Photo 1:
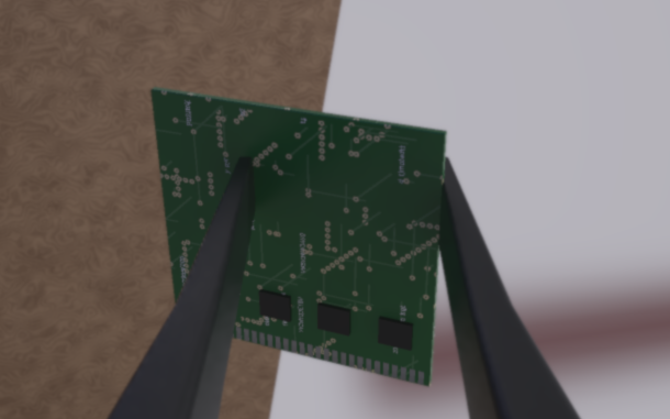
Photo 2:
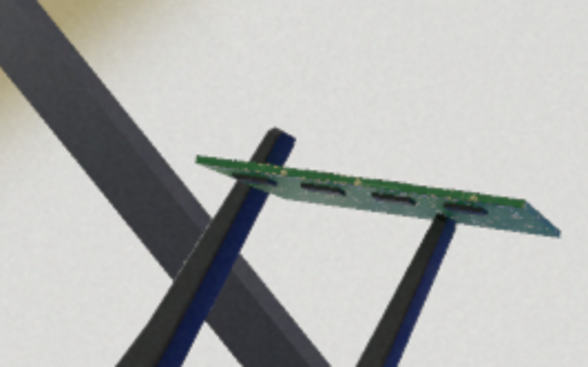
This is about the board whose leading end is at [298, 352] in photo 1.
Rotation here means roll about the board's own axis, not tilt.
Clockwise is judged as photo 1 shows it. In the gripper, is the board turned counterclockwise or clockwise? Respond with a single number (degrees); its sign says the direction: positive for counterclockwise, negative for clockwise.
-19
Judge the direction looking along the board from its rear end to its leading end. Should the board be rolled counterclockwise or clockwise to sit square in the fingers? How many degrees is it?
Counterclockwise, 19 degrees
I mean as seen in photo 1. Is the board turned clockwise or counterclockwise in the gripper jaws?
Clockwise
